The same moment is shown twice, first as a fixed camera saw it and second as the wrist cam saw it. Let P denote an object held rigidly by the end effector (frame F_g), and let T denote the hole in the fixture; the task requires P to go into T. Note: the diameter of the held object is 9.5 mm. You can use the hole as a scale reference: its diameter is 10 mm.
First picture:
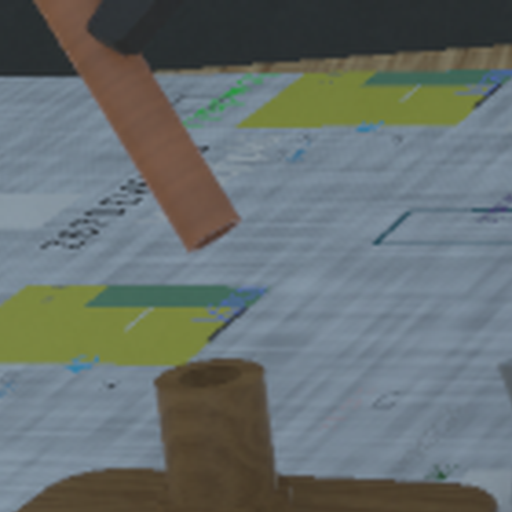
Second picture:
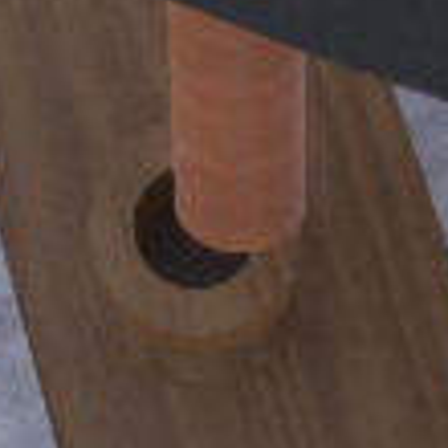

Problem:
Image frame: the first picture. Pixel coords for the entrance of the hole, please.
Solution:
x=209, y=376
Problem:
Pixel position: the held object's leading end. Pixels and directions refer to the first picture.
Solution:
x=214, y=236
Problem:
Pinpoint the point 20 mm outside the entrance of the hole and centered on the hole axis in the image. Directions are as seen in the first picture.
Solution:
x=193, y=249
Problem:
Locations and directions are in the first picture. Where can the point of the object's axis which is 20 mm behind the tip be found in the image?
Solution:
x=145, y=123
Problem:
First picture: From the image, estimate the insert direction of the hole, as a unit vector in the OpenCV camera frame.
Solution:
[0.10, 0.90, 0.43]
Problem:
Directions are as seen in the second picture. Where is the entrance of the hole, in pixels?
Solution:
x=195, y=225
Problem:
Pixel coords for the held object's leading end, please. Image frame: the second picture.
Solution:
x=240, y=202
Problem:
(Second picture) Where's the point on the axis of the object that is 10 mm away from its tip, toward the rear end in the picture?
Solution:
x=238, y=104
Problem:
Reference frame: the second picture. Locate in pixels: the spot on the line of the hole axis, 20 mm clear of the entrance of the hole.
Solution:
x=190, y=187
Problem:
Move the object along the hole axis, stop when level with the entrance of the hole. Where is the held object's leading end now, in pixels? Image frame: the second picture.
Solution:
x=240, y=241
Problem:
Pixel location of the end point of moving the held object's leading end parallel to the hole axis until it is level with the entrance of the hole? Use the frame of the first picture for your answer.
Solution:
x=231, y=370
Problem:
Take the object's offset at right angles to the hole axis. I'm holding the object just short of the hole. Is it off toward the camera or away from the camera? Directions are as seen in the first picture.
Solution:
It's off away from the camera.
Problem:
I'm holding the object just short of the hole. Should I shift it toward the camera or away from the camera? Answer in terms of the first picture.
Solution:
I should shift it toward the camera.
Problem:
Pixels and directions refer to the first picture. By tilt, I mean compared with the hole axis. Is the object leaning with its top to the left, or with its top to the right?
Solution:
Top to the left
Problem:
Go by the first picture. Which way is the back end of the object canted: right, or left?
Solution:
It's canted left.
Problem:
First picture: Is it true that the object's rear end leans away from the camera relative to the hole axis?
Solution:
yes
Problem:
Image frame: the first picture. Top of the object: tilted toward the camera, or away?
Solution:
Away
